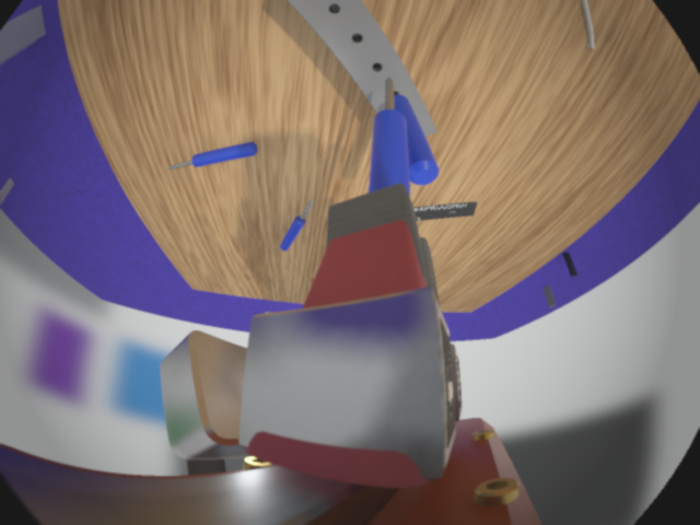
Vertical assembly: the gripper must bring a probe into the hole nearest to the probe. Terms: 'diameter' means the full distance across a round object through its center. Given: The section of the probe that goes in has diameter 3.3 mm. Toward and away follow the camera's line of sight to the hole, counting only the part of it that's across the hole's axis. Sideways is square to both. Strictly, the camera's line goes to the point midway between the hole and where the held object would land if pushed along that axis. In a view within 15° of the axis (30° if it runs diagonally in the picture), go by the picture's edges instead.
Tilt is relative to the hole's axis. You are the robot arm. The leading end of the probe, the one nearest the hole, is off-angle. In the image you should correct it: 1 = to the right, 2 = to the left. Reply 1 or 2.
2
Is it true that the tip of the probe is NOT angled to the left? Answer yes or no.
yes
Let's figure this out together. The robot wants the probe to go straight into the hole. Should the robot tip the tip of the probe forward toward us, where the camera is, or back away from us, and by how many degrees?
Back away from us, 6 degrees.
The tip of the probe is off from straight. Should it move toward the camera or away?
away
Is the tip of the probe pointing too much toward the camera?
Yes
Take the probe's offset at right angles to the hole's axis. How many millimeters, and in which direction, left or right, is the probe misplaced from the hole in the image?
3.1 mm, right
